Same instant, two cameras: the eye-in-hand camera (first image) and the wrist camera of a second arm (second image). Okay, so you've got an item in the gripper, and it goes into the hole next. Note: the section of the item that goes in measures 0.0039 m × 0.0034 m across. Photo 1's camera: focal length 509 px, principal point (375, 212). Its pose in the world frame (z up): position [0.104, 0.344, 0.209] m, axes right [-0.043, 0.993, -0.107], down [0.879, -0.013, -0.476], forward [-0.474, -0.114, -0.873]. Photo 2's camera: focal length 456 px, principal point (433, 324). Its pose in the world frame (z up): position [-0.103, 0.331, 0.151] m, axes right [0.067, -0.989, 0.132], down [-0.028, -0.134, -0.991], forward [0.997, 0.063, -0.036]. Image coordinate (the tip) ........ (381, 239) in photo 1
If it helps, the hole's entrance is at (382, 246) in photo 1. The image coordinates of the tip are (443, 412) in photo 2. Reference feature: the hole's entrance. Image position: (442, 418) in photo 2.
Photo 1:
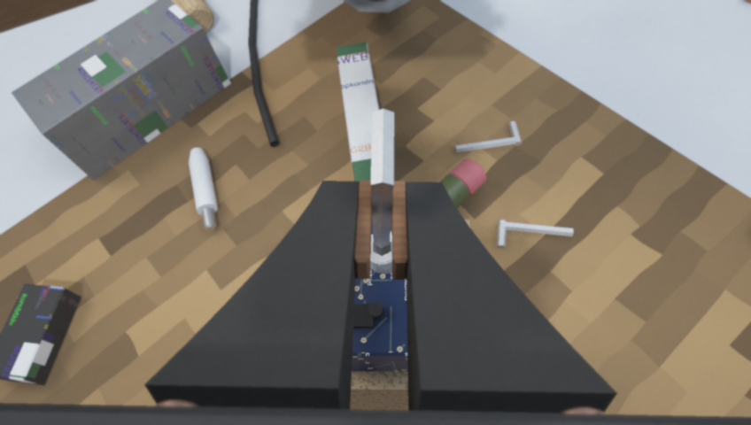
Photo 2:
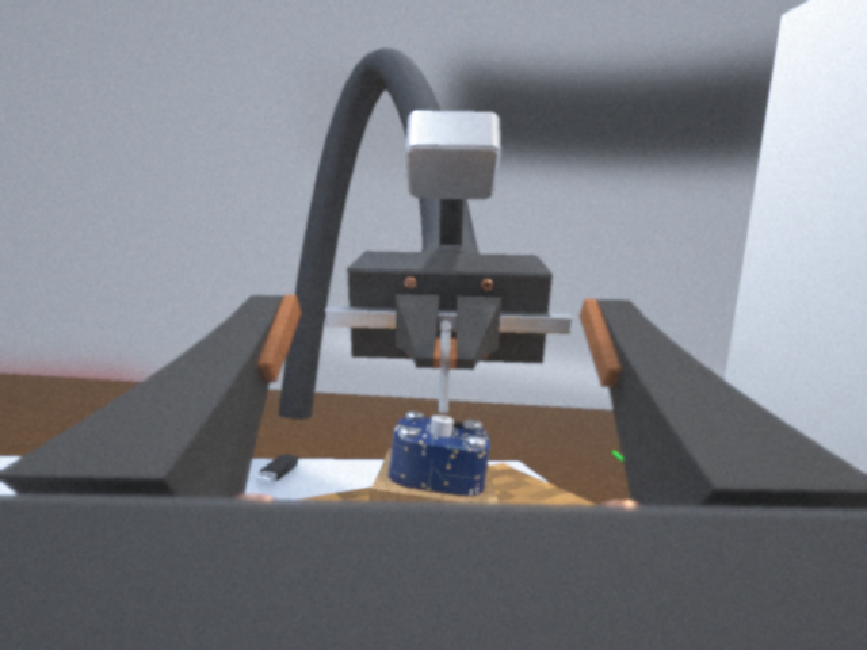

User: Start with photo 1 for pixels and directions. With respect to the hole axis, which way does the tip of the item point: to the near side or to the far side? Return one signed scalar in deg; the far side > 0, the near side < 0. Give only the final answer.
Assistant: 8
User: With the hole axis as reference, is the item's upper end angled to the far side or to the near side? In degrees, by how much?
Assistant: Near side, 8°
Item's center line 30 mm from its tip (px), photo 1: (382, 176)
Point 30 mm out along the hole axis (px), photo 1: (364, 167)
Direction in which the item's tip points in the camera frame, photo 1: [0.01, 0.37, 0.93]
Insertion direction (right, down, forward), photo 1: [0.11, 0.48, 0.87]
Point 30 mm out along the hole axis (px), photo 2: (453, 335)
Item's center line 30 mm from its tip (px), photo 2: (446, 328)
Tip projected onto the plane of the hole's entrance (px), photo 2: (442, 418)
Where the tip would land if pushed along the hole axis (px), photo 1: (382, 244)
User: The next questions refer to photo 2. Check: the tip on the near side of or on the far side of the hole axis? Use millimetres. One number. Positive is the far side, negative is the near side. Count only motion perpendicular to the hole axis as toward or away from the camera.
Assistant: -0.5
